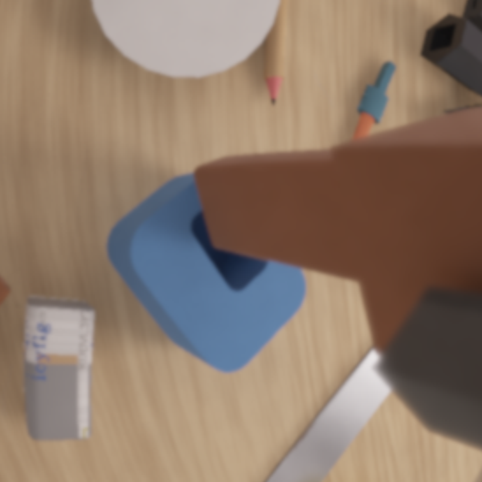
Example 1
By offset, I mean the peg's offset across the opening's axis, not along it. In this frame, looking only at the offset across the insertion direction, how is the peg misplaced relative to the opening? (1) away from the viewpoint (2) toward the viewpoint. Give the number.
2
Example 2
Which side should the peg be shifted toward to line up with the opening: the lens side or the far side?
the far side
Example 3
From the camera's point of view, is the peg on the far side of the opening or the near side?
The near side
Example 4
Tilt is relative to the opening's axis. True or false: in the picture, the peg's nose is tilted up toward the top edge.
True
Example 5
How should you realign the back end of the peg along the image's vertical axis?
Tilt it up
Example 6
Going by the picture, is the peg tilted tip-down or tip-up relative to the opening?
tip-up
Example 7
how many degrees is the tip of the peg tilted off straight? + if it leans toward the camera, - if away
+2°
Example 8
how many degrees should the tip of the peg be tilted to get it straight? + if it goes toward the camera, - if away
-2°
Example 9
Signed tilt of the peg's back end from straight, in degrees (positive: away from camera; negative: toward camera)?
+2°
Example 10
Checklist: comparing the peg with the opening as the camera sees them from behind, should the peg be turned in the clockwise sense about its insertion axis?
No
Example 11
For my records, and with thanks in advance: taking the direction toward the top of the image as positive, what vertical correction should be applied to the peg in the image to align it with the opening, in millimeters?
-11 mm
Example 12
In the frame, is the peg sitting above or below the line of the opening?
Above
